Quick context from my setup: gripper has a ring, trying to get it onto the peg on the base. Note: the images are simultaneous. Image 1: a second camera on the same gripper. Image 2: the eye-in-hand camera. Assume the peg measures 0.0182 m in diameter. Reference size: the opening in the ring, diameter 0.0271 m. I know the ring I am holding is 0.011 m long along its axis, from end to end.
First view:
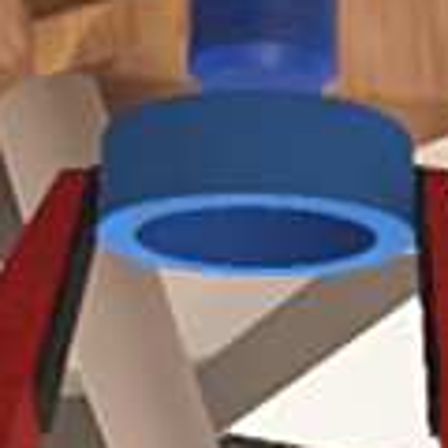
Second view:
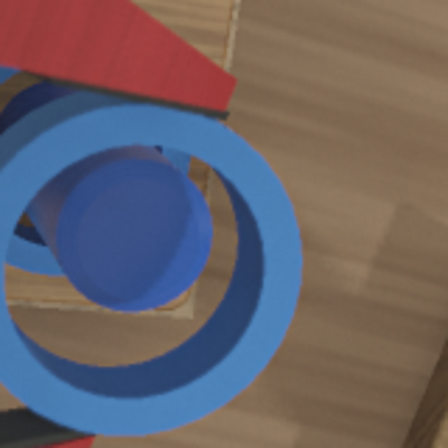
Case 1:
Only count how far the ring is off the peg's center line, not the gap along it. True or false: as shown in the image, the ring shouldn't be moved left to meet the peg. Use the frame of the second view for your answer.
True
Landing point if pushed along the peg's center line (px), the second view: (102, 229)

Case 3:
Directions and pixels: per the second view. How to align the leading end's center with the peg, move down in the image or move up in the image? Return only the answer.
Down

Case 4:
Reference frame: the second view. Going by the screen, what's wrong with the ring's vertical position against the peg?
It's high
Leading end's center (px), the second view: (116, 247)
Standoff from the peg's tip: 8.5 mm
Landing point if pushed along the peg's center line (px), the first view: (259, 73)
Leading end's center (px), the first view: (257, 143)
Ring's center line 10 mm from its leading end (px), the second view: (135, 271)

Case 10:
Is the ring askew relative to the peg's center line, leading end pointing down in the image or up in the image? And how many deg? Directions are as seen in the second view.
0 degrees
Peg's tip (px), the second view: (138, 240)
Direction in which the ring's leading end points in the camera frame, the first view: [0.00, -0.93, 0.37]
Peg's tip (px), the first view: (262, 87)
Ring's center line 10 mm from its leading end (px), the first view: (255, 229)
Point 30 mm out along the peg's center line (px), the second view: (200, 313)
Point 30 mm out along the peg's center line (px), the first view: (257, 338)

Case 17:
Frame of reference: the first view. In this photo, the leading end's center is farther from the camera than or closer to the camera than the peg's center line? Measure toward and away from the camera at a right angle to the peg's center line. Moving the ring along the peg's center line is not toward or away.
Closer

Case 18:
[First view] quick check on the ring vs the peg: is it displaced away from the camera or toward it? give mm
toward the camera, 4.4 mm
